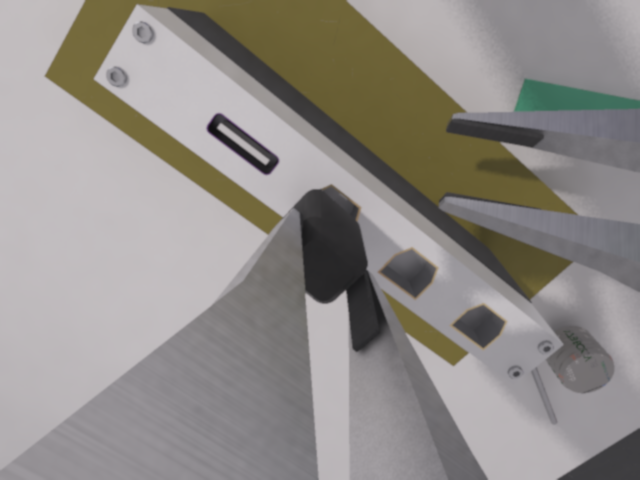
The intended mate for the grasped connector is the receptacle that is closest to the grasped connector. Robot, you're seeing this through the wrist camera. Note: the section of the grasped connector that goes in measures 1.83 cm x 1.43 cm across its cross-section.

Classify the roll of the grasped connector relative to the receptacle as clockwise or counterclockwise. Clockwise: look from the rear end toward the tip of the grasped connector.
Clockwise
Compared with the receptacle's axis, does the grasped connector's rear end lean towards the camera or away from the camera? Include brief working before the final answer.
If it were straight, the grasped connector would be seen about 21° from end-on
It's seen about 19° from end-on
Its rear end leans 21 - 19 = 2° towards the camera, so its tip points away from the camera
=> Towards
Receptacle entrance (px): (332, 212)
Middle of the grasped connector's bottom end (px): (320, 214)
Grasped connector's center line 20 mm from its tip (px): (320, 234)
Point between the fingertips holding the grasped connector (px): (324, 249)
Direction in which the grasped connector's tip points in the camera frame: [0.00, -0.37, 0.93]
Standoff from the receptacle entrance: 3.0 mm
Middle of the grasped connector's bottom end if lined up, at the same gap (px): (332, 215)
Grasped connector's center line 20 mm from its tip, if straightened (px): (320, 236)
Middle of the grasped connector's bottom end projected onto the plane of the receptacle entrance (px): (320, 211)
